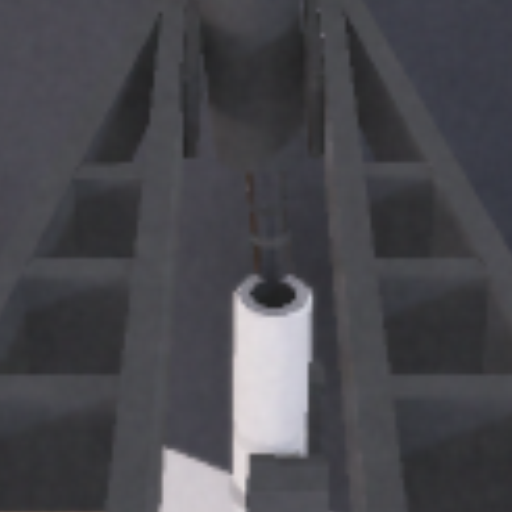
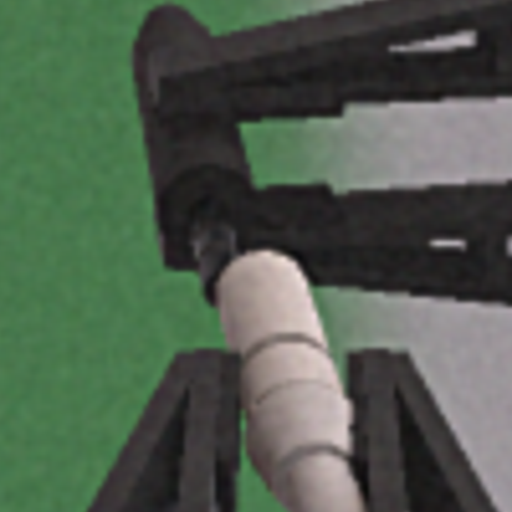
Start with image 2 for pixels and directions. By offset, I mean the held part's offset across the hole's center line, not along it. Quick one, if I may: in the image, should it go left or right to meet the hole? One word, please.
right
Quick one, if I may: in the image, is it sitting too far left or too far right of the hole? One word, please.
left
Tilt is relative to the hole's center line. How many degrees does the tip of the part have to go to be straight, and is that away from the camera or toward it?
5.4°, toward the camera
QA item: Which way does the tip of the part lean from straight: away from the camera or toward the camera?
The tip leans 5.4° away from the camera.
